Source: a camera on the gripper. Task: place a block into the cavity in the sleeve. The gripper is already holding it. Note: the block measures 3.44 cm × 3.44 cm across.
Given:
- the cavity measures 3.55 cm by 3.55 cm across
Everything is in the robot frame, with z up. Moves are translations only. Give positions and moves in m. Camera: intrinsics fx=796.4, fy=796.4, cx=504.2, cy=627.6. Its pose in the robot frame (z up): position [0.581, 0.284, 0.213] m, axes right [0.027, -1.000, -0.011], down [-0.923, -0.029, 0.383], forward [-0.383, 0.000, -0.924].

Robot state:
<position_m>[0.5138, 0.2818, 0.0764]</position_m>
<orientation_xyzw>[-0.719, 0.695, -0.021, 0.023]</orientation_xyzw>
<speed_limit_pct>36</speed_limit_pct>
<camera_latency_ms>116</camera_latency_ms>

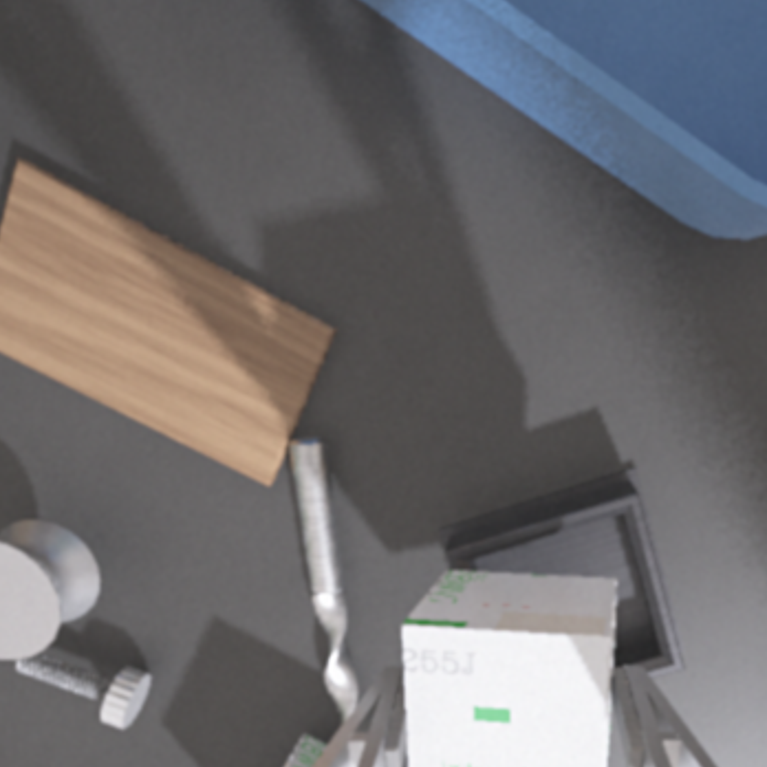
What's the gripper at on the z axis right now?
0.0764
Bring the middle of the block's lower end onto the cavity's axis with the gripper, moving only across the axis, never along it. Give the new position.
[0.5171, 0.2730, 0.0764]
